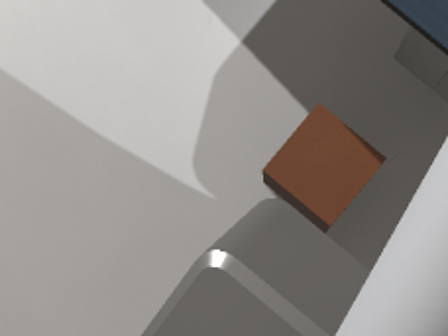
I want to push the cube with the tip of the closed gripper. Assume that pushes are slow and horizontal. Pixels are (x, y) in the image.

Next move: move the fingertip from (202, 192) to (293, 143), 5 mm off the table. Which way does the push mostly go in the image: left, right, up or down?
right

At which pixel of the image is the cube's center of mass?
(322, 171)

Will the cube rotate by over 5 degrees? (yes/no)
yes
